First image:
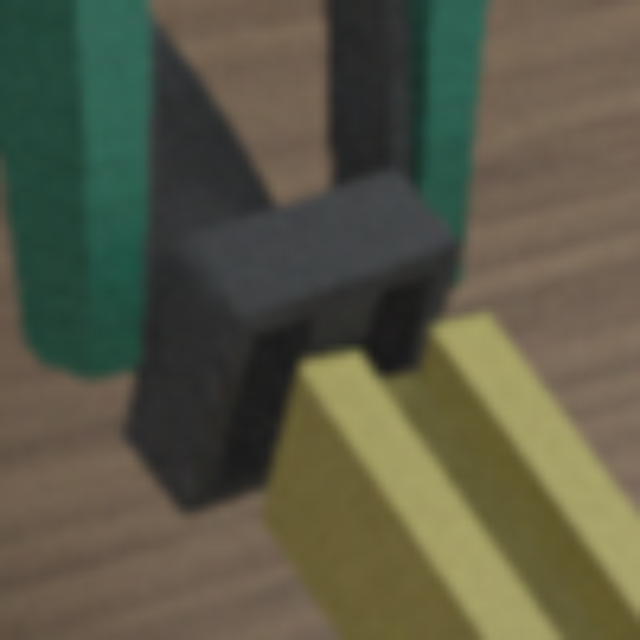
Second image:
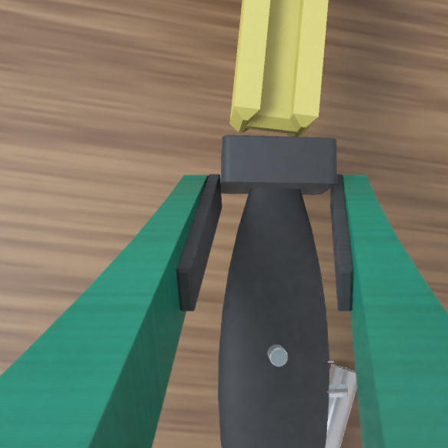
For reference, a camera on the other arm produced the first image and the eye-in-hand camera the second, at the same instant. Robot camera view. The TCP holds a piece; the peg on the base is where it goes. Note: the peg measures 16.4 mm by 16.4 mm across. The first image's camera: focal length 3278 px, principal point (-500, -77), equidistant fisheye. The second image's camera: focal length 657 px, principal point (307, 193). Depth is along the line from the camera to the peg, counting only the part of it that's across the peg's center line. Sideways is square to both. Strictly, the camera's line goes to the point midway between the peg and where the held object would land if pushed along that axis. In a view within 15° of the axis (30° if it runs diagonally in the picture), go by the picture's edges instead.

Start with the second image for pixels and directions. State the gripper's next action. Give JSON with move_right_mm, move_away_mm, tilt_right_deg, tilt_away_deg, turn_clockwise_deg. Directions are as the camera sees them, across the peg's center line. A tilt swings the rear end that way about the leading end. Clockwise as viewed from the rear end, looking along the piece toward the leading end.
{"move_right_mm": -1.2, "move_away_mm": -1.0, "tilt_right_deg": -5, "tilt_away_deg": -1, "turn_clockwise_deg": 2}
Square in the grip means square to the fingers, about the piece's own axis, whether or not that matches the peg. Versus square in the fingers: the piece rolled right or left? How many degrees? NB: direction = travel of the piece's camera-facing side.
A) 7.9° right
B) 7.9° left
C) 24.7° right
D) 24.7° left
A
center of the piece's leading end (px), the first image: (323, 383)
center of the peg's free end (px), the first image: (360, 398)
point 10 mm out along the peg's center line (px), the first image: (297, 309)
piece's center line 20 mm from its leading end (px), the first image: (184, 216)
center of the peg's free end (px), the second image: (271, 129)
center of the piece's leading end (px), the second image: (275, 146)
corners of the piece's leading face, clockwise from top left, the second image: (221, 134), (338, 137), (320, 155), (221, 153)
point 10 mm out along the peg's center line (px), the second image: (266, 178)
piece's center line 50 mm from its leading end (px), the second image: (274, 395)
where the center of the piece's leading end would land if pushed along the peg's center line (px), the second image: (276, 131)
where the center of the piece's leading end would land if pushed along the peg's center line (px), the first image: (343, 411)
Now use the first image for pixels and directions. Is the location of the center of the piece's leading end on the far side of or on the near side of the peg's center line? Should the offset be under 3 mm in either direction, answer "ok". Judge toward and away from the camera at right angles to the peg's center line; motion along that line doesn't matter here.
ok
